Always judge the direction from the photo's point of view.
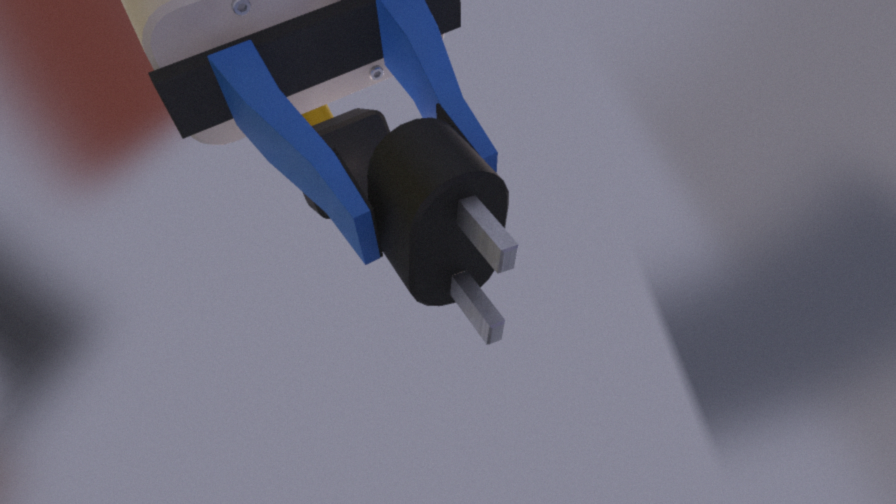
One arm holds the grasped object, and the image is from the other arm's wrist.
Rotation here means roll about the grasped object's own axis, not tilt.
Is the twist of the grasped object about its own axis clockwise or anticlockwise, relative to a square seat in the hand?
clockwise
